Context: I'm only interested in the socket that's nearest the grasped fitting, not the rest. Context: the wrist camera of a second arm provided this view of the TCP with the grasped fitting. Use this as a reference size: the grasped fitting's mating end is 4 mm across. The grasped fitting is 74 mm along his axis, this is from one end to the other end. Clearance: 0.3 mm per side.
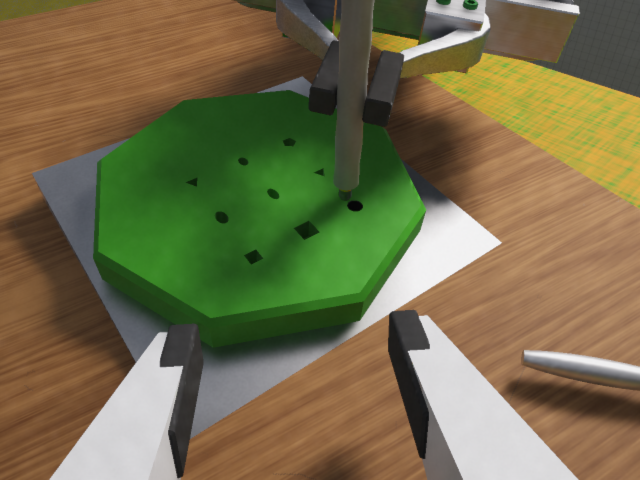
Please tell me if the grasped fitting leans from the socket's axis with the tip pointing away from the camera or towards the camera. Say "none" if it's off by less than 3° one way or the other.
none

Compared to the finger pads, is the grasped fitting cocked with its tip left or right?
right

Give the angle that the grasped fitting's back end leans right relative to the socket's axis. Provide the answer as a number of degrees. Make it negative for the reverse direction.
-2

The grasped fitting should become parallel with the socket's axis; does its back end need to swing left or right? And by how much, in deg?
2° right

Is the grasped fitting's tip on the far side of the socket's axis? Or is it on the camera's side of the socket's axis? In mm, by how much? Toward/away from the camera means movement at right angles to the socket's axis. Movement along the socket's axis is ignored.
3 mm to the far side

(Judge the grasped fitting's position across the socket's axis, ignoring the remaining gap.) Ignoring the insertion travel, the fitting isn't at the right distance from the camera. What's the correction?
Bring it closer to the camera.
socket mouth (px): (355, 205)
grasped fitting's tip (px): (344, 198)
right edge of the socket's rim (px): (362, 206)
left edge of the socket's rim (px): (347, 204)
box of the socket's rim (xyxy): [347, 200, 362, 211]
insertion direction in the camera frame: [-0.05, 0.65, 0.76]
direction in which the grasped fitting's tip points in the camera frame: [-0.01, 0.66, 0.75]
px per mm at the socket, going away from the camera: 2.3

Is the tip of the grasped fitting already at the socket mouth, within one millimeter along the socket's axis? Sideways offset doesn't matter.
yes
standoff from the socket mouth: 0 mm
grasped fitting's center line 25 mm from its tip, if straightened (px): (352, 132)
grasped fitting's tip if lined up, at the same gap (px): (355, 205)
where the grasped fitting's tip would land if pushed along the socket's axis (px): (344, 198)
